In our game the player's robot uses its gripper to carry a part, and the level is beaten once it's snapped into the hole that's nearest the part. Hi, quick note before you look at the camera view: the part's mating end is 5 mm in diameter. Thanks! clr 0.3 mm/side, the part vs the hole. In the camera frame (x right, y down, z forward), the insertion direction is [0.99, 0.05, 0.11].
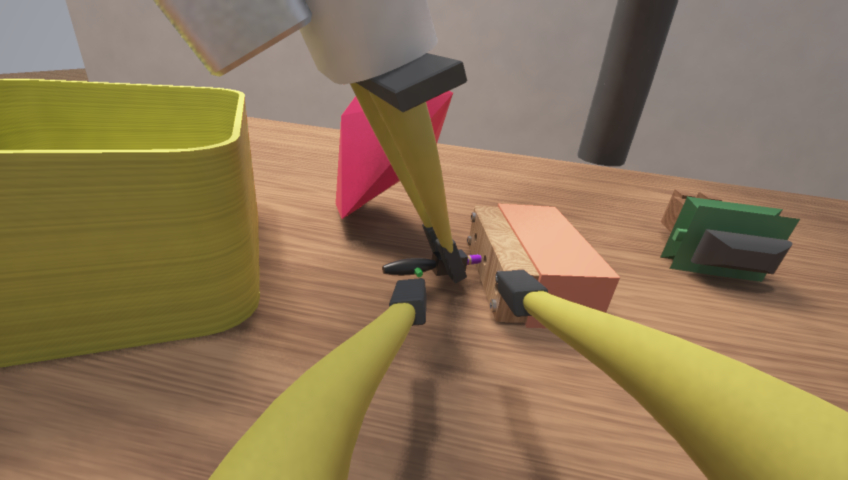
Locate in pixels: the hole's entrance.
(484, 260)
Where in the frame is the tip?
(479, 259)
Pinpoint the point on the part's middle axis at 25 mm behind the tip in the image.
(439, 263)
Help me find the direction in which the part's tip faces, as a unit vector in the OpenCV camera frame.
[0.92, -0.08, 0.39]
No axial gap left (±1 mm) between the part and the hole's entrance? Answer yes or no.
yes
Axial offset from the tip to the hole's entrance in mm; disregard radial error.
0.8 mm
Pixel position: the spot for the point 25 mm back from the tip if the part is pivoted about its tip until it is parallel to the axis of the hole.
(435, 257)
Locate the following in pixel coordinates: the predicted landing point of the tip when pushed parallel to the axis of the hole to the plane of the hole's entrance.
(481, 259)
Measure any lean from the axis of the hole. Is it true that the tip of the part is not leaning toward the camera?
Yes
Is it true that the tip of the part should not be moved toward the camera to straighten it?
No
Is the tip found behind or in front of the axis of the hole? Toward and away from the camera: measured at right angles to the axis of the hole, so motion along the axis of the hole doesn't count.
behind
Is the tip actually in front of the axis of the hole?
no
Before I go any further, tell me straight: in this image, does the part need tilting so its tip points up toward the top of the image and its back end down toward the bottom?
No
